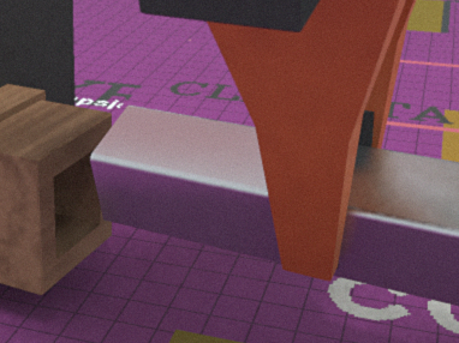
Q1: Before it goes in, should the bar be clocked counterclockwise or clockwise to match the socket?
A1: clockwise
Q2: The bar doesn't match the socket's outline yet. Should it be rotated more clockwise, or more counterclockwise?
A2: It should be rotated more clockwise.
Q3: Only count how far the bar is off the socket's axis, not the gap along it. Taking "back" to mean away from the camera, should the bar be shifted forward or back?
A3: back
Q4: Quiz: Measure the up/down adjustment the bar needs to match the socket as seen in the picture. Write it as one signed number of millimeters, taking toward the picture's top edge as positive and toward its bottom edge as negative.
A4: -11.0 mm
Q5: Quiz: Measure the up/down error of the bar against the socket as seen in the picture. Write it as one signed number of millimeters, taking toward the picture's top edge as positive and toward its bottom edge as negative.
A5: +11.0 mm
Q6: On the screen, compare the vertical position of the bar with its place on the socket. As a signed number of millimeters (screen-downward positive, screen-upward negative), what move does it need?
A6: +11.0 mm
